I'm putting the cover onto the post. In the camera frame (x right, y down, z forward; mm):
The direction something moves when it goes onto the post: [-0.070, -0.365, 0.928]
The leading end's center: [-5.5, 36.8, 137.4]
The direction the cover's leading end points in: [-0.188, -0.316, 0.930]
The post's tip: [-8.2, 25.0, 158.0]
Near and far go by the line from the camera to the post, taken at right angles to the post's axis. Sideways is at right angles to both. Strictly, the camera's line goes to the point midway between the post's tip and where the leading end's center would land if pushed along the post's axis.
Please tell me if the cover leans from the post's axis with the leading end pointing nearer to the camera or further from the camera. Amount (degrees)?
2° further

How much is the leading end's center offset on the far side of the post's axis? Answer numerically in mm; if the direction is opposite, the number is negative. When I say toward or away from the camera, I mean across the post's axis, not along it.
+3.4

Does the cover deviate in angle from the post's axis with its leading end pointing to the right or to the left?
left

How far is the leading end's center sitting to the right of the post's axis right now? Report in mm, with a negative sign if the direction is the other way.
+1.0
